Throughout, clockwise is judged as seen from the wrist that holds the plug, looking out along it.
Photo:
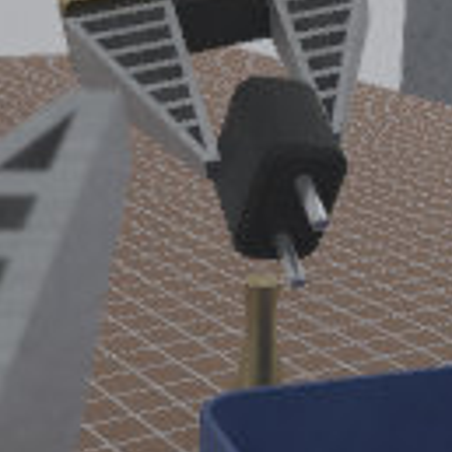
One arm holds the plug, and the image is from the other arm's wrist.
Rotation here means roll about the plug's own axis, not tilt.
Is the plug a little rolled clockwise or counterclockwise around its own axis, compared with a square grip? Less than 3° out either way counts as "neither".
Counterclockwise
